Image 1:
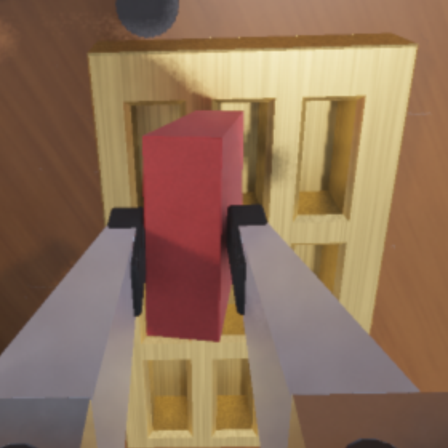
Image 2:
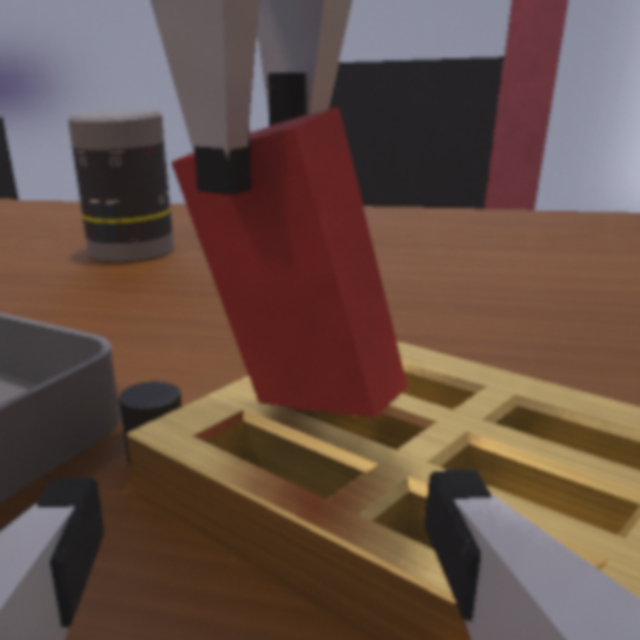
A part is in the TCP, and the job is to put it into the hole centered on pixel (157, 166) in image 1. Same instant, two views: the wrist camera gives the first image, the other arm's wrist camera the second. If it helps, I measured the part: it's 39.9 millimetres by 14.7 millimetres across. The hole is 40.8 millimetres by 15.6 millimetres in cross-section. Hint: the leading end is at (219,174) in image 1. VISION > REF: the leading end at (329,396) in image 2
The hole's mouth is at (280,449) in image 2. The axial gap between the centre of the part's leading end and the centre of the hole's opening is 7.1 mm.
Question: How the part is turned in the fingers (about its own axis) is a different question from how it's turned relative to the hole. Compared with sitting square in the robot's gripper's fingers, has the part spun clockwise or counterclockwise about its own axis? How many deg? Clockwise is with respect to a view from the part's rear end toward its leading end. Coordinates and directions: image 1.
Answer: Clockwise, 1°
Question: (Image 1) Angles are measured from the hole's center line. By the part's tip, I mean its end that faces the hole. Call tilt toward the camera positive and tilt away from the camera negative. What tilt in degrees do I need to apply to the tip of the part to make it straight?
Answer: +13°
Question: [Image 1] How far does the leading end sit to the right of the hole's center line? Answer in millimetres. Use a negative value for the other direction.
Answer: 20
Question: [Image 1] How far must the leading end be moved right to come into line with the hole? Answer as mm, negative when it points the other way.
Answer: -20
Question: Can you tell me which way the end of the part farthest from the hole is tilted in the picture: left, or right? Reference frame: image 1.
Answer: Left
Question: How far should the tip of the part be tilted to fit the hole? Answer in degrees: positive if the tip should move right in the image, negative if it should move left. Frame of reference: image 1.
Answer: -10°
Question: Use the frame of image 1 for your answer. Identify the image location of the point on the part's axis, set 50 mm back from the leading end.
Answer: (195,218)
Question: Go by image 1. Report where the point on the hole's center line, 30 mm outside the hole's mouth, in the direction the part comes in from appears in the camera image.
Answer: (153,210)
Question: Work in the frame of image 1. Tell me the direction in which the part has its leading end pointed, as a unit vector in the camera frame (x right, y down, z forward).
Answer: [0.19, -0.20, 0.96]
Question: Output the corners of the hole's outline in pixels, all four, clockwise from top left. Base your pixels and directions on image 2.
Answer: (202,435), (243,414), (366,464), (326,492)
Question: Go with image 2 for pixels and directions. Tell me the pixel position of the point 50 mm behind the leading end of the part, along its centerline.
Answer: (271,210)
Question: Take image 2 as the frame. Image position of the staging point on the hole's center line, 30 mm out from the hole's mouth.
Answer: (278,337)
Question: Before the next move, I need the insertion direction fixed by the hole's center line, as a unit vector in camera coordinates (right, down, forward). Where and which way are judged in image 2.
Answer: [0.04, 0.87, 0.49]
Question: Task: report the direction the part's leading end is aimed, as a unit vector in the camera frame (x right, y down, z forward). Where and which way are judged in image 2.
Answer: [0.32, 0.84, 0.44]
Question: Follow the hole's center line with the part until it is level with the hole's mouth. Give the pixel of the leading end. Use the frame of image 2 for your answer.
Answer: (328,420)
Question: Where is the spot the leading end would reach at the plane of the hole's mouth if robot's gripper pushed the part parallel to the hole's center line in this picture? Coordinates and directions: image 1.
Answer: (217,165)
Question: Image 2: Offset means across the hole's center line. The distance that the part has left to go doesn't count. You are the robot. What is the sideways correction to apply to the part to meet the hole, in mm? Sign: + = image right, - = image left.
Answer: -12 mm
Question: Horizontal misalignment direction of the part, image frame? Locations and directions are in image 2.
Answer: right
